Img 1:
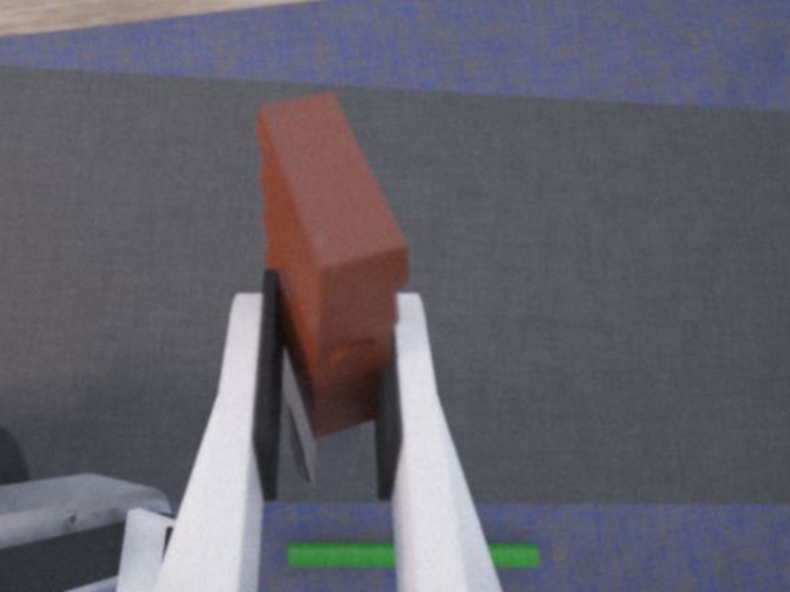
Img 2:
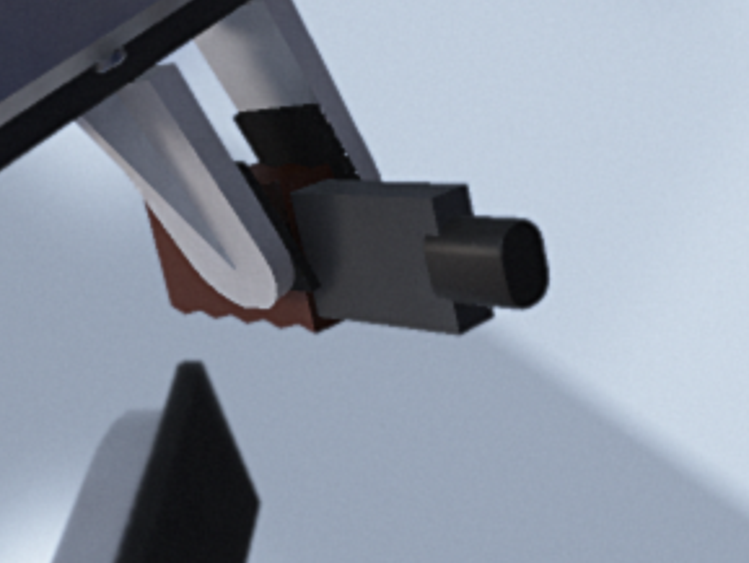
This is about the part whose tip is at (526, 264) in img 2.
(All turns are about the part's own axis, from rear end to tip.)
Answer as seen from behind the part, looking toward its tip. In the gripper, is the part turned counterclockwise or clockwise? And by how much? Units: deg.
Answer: 18° counterclockwise
